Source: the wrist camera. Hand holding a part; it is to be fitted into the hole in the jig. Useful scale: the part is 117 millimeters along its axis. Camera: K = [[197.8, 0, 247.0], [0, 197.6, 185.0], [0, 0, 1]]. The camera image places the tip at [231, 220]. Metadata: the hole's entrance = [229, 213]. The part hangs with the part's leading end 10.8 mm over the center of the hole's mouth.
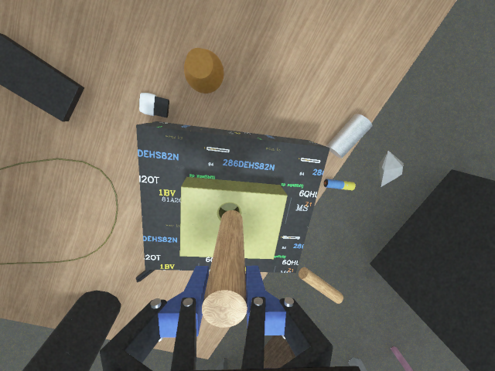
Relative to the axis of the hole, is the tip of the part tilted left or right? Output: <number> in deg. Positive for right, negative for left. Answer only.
+3
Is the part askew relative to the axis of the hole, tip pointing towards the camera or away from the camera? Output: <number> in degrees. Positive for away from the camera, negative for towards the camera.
+8
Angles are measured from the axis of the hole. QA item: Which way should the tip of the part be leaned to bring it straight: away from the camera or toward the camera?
The tip should be leaned 8° toward the camera.
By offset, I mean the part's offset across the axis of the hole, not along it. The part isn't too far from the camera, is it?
Yes, it is.
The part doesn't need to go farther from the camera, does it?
No, it doesn't.
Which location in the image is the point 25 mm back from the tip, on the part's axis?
[231, 230]
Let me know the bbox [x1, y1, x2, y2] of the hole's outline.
[218, 203, 239, 222]
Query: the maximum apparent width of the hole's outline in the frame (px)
21
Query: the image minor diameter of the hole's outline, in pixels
18
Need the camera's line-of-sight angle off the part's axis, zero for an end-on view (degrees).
23
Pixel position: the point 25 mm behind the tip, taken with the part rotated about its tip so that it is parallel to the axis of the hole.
[232, 233]
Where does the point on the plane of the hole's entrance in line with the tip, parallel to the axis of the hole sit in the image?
[231, 215]
